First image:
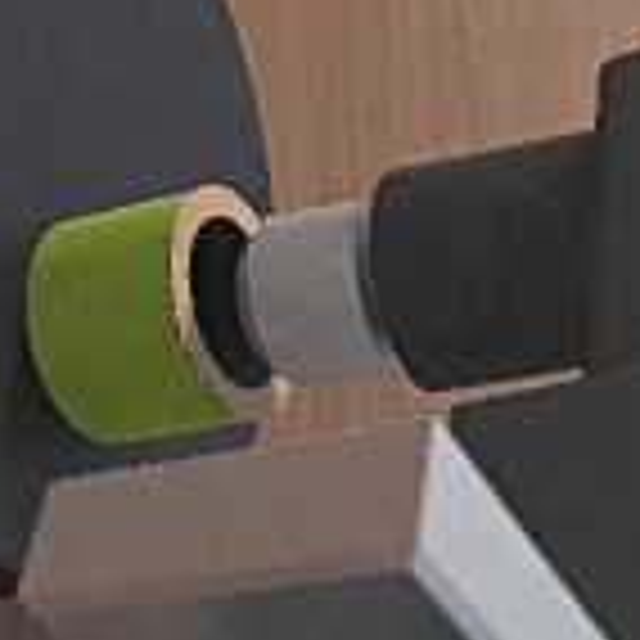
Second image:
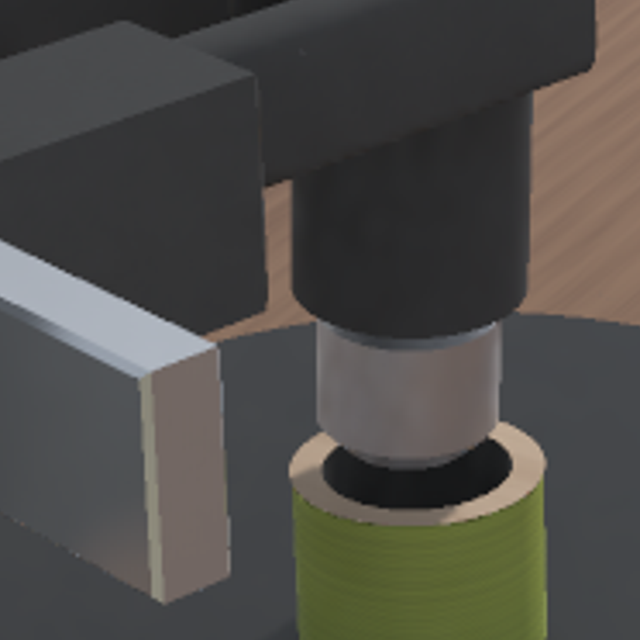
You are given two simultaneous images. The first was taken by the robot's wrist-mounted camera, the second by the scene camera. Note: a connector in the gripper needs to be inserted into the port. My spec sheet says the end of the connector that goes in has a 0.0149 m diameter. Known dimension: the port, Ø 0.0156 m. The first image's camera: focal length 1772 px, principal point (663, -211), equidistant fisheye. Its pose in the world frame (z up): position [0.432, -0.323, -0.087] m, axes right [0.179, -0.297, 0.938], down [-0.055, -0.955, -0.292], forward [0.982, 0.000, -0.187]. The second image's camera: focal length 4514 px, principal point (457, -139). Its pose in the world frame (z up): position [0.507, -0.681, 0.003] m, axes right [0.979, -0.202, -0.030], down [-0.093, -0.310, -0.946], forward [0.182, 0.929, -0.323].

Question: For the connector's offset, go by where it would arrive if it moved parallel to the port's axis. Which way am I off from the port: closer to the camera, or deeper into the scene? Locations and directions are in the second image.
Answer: Closer to the camera.
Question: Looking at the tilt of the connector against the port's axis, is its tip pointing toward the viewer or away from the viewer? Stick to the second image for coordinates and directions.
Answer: Away
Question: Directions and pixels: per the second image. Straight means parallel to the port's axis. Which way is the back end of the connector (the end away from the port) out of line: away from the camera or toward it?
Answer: Toward it
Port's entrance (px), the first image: (235, 302)
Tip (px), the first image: (264, 305)
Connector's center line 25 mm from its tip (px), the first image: (540, 258)
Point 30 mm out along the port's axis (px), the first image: (556, 229)
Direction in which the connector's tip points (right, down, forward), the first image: [-0.96, 0.23, 0.15]
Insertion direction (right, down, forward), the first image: [-0.94, 0.29, 0.19]
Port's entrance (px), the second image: (417, 466)
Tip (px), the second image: (407, 437)
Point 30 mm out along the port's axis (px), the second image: (404, 123)
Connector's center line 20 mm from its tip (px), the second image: (410, 214)
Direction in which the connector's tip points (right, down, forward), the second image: [-0.02, 0.93, 0.37]
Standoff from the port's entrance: 3.0 mm
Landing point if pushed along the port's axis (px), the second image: (408, 471)
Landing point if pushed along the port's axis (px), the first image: (234, 311)
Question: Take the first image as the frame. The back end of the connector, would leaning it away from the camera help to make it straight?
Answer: No
